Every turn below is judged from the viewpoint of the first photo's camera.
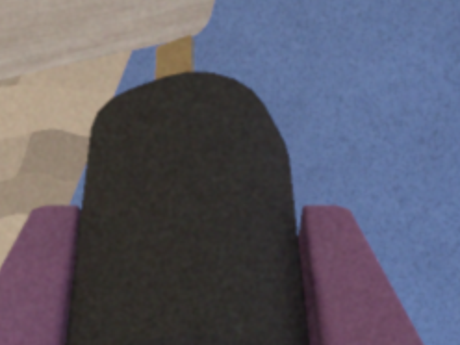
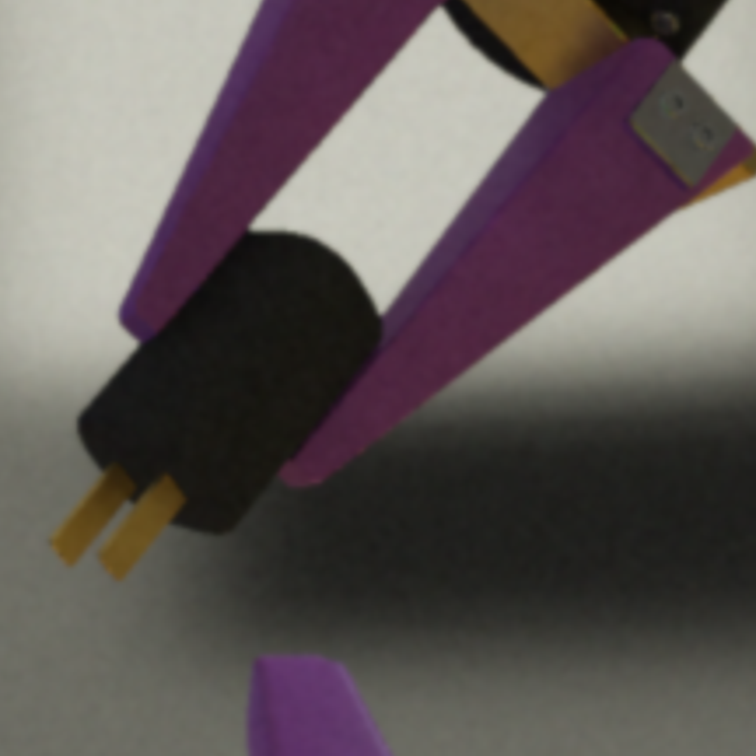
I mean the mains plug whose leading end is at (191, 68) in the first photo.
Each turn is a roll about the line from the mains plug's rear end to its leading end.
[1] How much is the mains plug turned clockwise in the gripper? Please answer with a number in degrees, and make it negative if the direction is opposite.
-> -25
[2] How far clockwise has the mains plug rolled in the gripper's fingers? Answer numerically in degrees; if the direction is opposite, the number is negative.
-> -25
